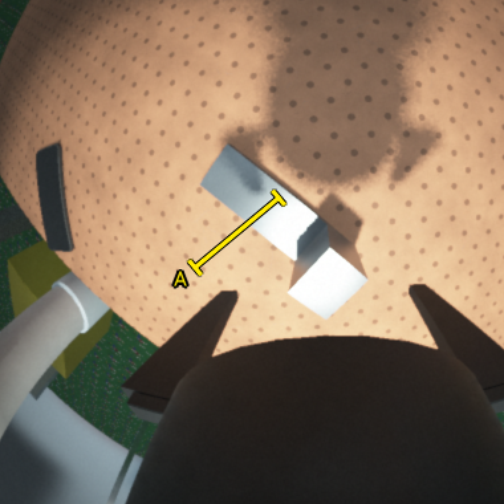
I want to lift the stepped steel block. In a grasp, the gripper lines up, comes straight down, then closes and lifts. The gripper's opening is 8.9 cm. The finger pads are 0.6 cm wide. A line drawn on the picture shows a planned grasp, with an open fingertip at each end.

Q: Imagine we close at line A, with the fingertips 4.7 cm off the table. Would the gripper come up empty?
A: Yes.
